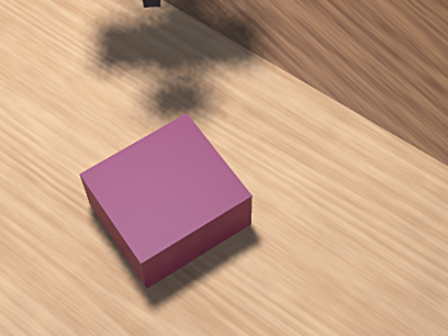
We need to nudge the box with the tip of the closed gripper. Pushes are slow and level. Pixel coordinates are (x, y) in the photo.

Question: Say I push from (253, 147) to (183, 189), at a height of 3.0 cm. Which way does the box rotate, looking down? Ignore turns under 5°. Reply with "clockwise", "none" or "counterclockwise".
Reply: none
